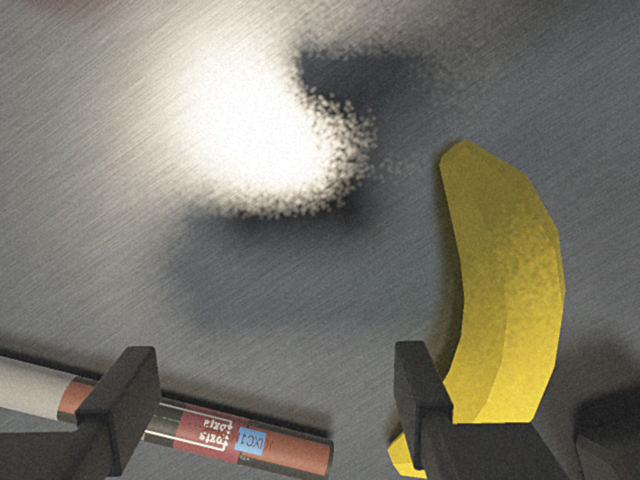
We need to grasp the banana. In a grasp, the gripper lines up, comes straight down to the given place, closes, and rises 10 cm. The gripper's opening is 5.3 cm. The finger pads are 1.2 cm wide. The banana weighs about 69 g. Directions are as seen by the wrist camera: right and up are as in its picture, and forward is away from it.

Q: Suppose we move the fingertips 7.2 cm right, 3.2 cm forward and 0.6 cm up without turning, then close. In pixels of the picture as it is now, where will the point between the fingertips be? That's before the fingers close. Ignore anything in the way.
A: [530, 319]

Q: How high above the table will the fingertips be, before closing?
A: 3.1 cm

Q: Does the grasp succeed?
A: No.
